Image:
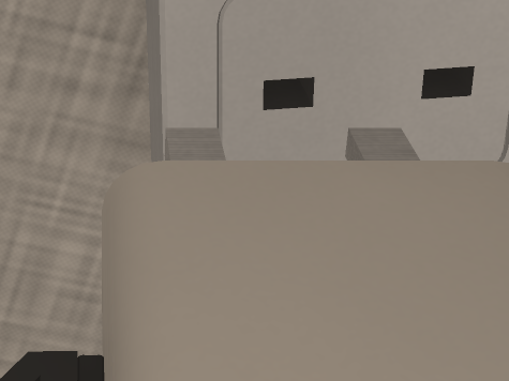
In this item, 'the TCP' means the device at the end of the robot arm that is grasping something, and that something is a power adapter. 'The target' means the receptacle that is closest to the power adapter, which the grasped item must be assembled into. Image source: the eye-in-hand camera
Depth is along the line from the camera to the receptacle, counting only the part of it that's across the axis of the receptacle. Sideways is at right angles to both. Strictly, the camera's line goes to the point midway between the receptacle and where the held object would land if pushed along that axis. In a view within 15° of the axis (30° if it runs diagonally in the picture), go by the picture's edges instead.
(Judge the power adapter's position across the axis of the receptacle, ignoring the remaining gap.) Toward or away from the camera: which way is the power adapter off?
Toward the camera
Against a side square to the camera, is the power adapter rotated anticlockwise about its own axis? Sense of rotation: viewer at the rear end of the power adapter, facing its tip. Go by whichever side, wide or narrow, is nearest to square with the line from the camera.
no
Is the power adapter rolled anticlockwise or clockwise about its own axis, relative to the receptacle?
clockwise
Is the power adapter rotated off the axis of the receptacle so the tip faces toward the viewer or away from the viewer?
away
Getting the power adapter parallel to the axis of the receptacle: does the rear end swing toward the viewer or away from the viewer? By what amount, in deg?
2° away
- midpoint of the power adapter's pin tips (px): (281, 139)
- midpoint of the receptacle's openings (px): (368, 88)
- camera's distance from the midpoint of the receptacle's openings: 13.2 cm
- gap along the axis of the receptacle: 14.0 mm
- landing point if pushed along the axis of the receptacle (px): (256, 82)
